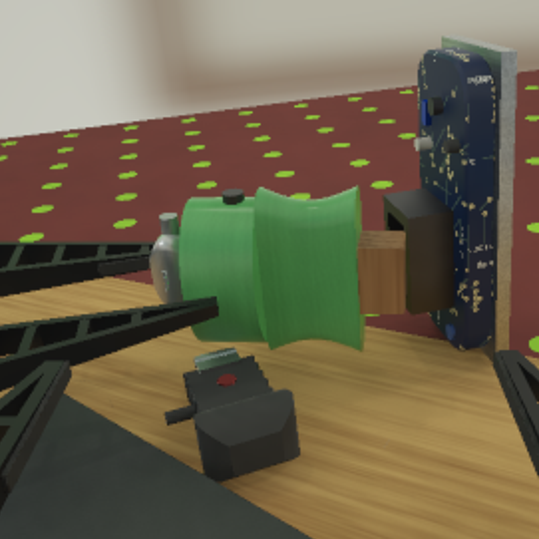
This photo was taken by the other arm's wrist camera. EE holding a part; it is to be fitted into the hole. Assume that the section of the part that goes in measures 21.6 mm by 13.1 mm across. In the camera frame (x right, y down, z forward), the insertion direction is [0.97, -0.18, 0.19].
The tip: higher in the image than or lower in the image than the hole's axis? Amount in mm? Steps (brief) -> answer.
Tip at [405, 272], hole at [397, 254]
Gap along the axis ≈ 3.3 mm
Pushed straight in, it lands at [415, 270]
Its miss has a component of 19.5 px toward the bottom of the picture
Scale that way ≈ 3.2 px/mm
Offset = 19.5 / 3.2 = 6.1 mm
=> lower, 6.1 mm
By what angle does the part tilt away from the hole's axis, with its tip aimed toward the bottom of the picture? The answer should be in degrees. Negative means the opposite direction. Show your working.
Tip at [405, 272]
50 mm back along its center line: [243, 271]
If it were straight, that would be at [240, 302]
The difference has a component of 30.4 px toward the top of the picture
At about 3.35 px/mm, that's 30.4 / 3.35 = 9.1 mm
Its tail end leans asin(9.1 / 50) = 10° that way, so its tip points toward the bottom of the picture
=> 10
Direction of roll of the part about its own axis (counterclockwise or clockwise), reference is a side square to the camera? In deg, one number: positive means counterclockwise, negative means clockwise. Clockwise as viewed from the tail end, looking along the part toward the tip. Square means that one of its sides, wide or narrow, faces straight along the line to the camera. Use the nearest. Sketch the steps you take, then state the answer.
Across its tip, its midline runs from [405, 241] to [405, 302]
Square to the camera, that would run from [405, 238] to [405, 306]
So it's rolled about 27° clockwise
=> -27
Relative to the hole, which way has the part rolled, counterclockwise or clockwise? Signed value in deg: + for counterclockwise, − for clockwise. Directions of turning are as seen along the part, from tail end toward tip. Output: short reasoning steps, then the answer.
Across its tip, its midline runs from [405, 241] to [405, 302]
Matched to the hole, that would run from [405, 240] to [405, 302]
So it's rolled about 2° clockwise
=> -2
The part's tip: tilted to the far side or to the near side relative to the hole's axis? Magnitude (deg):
near side, 19°
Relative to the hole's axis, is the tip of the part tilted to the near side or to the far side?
near side
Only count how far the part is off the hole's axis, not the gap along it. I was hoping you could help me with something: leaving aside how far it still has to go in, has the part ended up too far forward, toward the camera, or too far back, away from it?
forward
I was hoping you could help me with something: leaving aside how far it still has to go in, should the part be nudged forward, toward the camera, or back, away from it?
back
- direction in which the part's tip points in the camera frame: [0.99, 0.01, -0.13]
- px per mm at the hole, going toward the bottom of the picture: 3.1
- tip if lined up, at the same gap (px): [387, 255]
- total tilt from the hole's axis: 22°
